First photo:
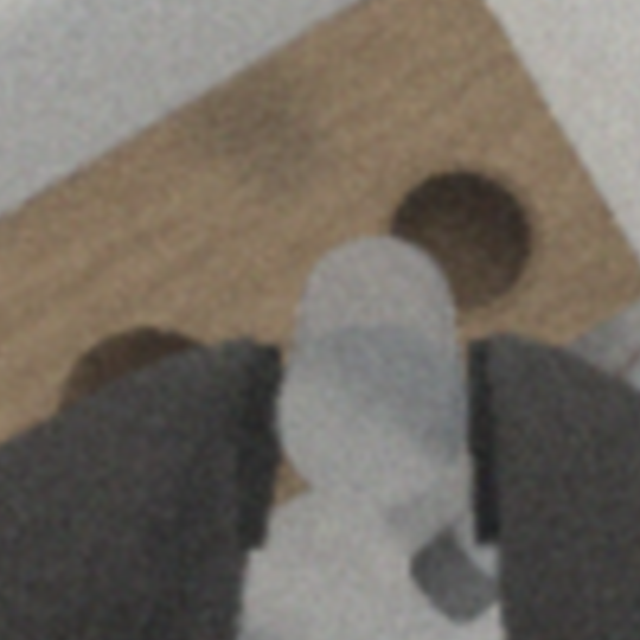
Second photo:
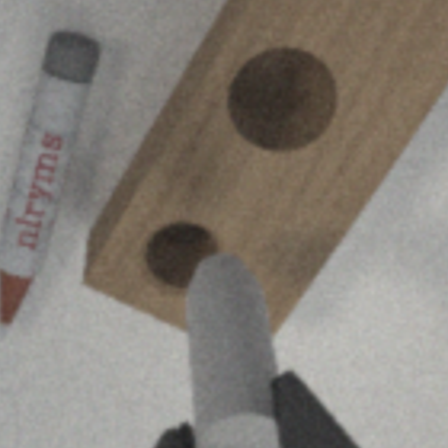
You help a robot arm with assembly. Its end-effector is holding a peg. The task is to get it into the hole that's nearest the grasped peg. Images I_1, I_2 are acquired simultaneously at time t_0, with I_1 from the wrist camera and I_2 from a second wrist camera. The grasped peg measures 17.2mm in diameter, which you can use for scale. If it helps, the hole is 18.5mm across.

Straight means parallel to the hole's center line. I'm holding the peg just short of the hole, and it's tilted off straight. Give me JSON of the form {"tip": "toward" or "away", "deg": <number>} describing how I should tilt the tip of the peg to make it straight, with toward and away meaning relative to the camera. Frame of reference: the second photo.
{"tip": "away", "deg": 3}
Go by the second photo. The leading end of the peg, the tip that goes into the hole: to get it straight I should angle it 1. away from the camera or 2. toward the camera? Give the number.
1
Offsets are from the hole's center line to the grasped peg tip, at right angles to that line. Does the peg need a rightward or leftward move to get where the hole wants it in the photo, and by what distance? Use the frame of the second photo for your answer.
Leftward, 8.7 mm
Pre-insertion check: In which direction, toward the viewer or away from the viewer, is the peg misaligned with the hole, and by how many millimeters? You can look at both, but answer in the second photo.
Toward the viewer, 5.9 mm
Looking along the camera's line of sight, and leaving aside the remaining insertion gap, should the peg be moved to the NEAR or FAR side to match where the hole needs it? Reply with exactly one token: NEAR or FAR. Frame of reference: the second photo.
FAR
